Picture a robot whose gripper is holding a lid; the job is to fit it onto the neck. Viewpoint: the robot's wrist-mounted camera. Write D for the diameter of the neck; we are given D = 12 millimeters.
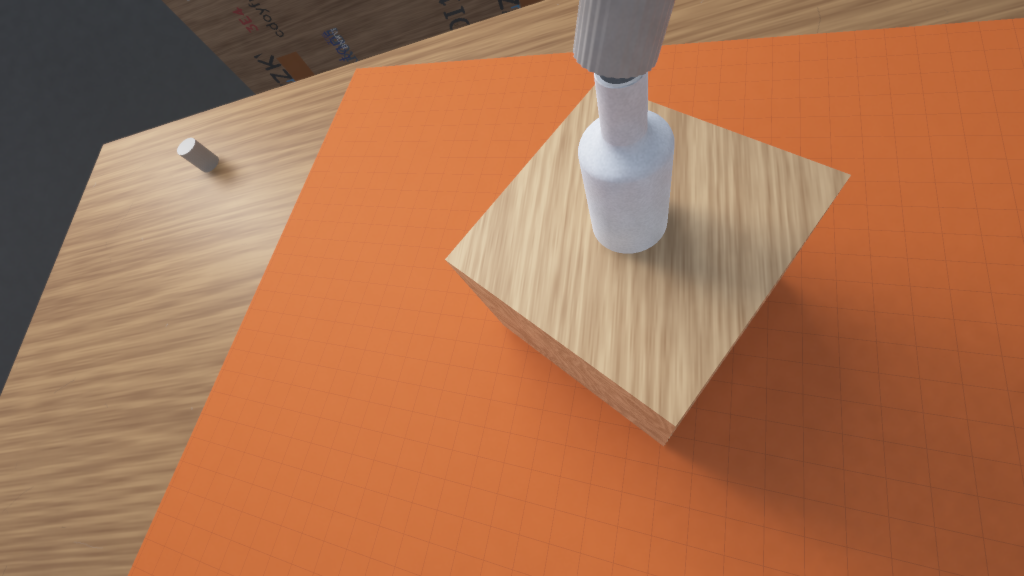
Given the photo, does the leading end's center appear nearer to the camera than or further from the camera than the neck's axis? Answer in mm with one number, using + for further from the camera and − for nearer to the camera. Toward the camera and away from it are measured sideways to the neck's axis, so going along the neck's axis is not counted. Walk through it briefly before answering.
Leading end at (614, 54), neck at (620, 67)
Gap along the axis ≈ 6.3 mm
Pushed straight on, it lands at (616, 78)
Its miss has a component of 10.2 px nearer to the camera
Scale that way ≈ 3.23 px/mm
Offset = 10.2 / 3.23 = 3.2 mm
Answer: -3.2

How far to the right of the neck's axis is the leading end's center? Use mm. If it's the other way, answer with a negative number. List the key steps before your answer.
Leading end at (614, 54), neck at (620, 67)
Gap along the axis ≈ 6.3 mm
Pushed straight on, it lands at (616, 78)
Its miss has a component of 4.8 px to the left
Scale that way ≈ 4.63 px/mm
Offset = 4.8 / 4.63 = 1.0 mm
Answer: -1.0

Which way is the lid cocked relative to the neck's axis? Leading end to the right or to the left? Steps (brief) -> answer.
Leading end at (614, 54)
10 mm back along its center line: (625, 2)
If it were straight, that would be at (611, 9)
The difference has a component of 14.4 px to the right
At about 5.48 px/mm, that's 14.4 / 5.48 = 2.6 mm
Its rear end leans asin(2.6 / 10) = 15° that way, so its leading end points to the left
Answer: Left

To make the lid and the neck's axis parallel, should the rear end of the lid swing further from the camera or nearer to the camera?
Nearer
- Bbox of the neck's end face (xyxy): [593, 48, 648, 87]
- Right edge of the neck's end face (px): (648, 62)
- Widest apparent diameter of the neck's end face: 56 px
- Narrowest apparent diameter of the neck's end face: 38 px
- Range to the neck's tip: 11.4 cm
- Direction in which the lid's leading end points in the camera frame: [-0.01, 0.54, 0.84]
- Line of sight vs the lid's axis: 62 degrees
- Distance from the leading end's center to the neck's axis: 3.3 mm
